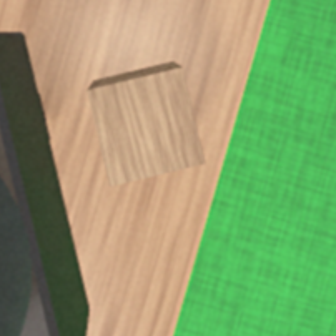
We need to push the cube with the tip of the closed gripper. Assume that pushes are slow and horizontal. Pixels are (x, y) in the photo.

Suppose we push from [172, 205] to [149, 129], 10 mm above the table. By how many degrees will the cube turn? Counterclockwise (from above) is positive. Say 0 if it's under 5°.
0

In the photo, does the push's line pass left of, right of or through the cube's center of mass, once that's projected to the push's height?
Through it

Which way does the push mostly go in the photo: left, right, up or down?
up
